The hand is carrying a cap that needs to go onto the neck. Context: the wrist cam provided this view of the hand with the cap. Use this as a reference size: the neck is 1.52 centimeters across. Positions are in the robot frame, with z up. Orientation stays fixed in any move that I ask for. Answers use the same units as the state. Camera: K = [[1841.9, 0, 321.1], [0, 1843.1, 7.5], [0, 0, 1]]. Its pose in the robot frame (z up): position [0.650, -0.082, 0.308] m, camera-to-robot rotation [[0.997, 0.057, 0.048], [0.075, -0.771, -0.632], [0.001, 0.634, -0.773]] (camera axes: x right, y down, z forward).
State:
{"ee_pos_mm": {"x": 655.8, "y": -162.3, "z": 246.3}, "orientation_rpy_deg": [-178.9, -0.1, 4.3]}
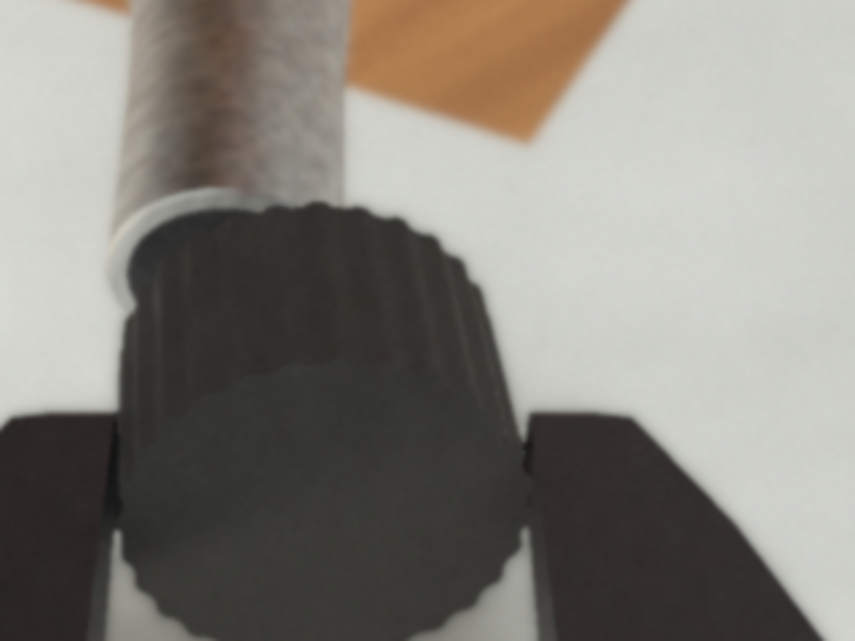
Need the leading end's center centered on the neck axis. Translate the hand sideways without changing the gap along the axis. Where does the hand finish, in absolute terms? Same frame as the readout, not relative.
{"x": 650.9, "y": -165.4, "z": 246.3}
